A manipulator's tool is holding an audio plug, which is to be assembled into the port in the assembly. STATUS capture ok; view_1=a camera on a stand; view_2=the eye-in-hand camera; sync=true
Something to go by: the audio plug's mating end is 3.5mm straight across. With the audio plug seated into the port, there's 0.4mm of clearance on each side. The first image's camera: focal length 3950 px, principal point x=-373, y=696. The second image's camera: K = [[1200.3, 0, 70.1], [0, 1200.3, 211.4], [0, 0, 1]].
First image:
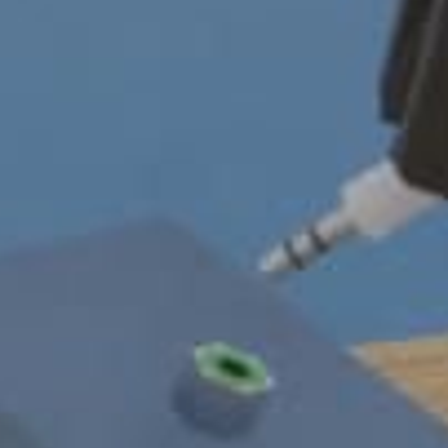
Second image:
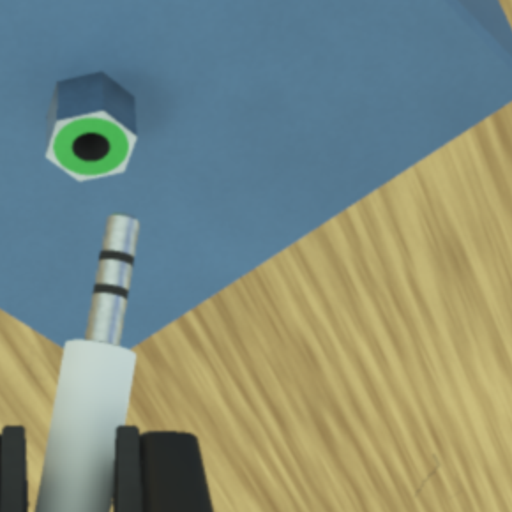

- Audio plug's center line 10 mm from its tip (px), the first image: x=333, y=229
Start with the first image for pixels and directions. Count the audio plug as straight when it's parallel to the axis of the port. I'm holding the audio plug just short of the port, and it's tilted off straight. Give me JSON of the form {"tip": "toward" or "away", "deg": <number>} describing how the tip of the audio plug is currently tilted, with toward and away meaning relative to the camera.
{"tip": "away", "deg": 2.7}
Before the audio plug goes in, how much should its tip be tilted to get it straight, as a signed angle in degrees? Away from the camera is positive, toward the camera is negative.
-2.7°
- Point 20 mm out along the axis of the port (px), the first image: x=298, y=224
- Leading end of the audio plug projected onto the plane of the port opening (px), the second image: x=120, y=144
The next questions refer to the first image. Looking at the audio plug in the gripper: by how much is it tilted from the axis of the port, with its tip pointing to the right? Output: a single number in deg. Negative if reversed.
-30.6
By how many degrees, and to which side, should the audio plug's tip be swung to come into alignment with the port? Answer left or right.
30.6 degrees, right
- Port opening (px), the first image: x=233, y=368
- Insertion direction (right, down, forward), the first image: [-0.29, 0.78, 0.56]
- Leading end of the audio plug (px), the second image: x=123, y=216
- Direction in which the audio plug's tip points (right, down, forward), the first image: [-0.70, 0.44, 0.57]
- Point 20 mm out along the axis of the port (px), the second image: x=93, y=279
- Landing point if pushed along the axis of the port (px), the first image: x=228, y=353
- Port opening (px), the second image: x=91, y=146
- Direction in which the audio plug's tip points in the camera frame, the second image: [0.18, -0.94, 0.30]
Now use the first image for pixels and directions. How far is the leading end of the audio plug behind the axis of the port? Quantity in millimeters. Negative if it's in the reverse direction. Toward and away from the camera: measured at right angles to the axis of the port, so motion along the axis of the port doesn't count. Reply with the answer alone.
3.0
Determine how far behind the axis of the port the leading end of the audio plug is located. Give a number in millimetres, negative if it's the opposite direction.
3.0
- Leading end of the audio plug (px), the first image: x=265, y=273
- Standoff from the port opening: 11.4 mm
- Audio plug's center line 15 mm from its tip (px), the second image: x=98, y=359
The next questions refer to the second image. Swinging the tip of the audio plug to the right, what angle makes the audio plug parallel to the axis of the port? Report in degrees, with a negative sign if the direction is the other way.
-11.4
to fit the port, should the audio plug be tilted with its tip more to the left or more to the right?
left
